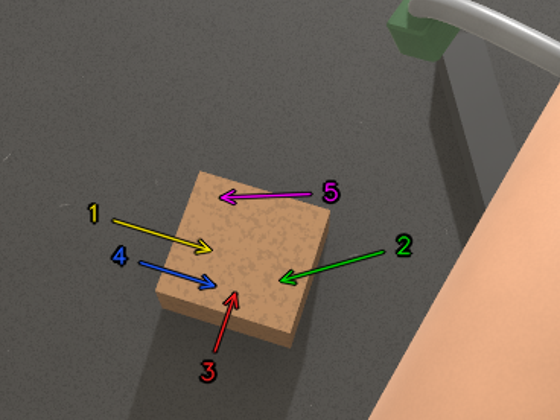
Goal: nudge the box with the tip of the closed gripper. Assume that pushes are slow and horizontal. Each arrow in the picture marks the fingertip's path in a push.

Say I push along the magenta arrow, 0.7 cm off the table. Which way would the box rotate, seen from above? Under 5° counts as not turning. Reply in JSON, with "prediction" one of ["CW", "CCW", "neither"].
{"prediction": "CCW"}
